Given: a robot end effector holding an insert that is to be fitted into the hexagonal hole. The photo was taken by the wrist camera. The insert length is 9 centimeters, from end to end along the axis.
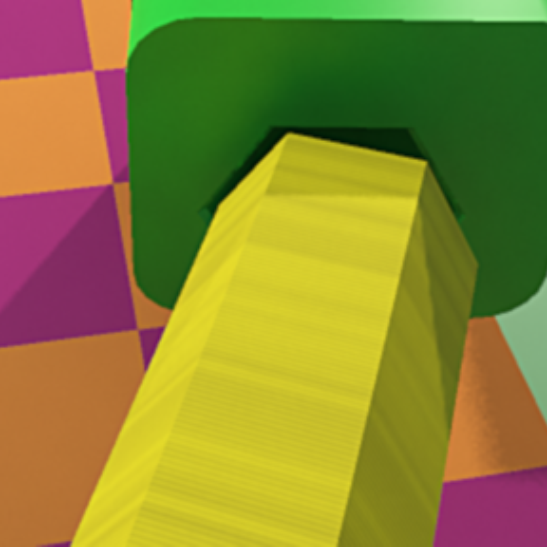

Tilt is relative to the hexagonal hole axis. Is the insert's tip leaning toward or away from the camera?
It's leaning away from the camera.
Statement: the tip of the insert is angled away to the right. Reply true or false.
true
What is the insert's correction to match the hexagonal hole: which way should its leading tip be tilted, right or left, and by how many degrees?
Left, 16 degrees
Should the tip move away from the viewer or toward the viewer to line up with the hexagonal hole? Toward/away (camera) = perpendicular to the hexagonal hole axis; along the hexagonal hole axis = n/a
Away
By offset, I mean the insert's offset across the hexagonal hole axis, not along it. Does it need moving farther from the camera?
Yes.
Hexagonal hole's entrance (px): (331, 214)
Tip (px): (345, 234)
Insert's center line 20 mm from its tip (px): (309, 355)
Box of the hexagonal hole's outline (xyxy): [213, 131, 451, 288]
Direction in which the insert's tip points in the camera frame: [0.30, -0.58, 0.76]
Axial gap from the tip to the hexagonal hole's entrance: 10.2 mm
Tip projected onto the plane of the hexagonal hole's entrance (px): (338, 177)
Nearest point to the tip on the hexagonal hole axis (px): (338, 271)
